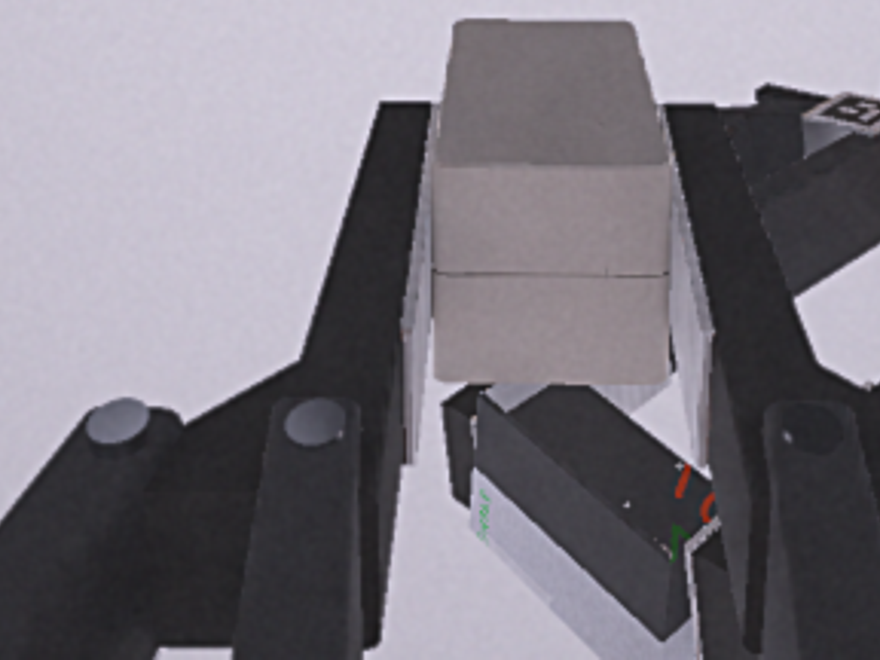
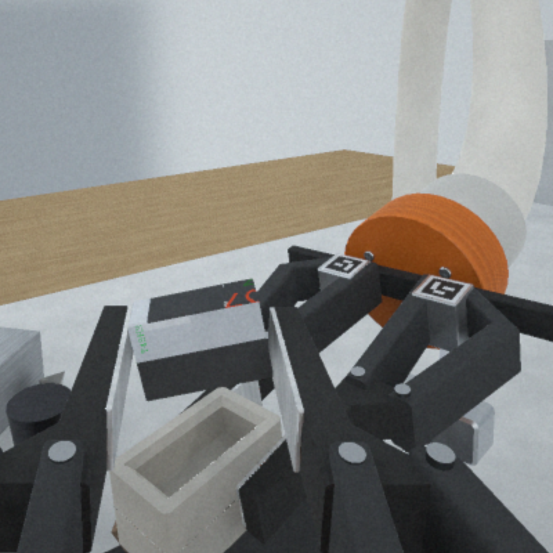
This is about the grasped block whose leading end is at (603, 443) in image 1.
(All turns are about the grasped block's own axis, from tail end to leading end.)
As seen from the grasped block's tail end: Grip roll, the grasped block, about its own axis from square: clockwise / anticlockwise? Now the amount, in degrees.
0°

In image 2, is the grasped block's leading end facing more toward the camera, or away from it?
Away

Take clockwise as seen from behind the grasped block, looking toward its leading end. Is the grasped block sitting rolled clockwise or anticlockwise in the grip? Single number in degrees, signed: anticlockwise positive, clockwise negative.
0

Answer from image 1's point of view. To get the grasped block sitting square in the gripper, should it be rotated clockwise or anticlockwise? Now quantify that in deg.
0°
